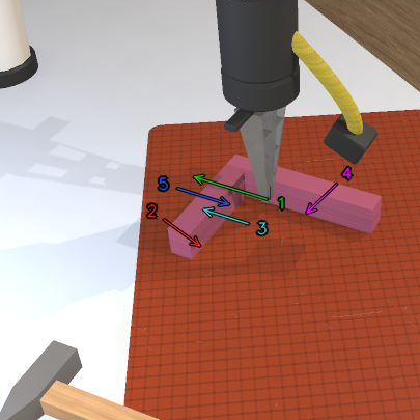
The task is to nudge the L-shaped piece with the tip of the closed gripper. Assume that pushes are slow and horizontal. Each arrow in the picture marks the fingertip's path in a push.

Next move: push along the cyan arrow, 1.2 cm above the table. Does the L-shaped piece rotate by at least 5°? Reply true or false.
true
